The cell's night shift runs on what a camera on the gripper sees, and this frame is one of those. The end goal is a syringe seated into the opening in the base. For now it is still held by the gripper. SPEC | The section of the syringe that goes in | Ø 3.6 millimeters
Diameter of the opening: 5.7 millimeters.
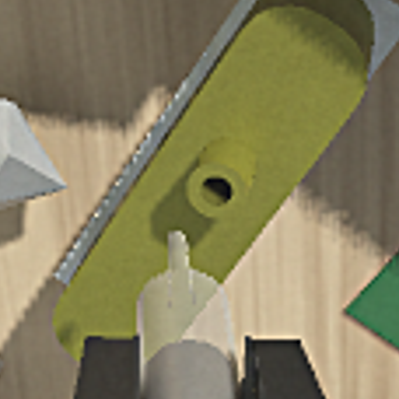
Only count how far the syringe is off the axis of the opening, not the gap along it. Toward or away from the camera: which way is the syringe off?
Toward the camera
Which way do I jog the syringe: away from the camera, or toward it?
away
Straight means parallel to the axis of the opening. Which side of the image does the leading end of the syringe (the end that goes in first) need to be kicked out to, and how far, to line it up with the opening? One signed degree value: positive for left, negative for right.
-12°
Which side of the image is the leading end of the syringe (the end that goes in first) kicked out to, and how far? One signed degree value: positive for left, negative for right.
12°
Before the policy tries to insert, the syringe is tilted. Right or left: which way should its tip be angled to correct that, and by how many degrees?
Right, 12 degrees
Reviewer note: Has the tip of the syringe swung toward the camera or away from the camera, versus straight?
The tip has swung 6° away from the camera.
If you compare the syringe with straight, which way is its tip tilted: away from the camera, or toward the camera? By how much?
Away from the camera, 6 degrees
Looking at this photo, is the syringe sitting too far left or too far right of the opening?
It's sitting too far left.
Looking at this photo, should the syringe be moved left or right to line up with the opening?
It should be moved right.
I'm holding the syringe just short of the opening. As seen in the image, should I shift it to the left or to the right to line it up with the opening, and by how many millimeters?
To the right, 2.9 mm
